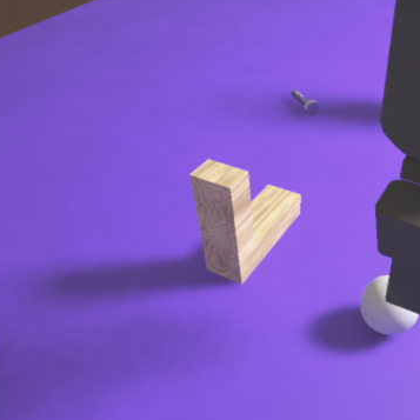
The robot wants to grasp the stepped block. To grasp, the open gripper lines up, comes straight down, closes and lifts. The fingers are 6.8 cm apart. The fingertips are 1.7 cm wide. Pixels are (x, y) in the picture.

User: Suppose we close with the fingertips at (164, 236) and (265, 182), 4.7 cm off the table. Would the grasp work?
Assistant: Yes.
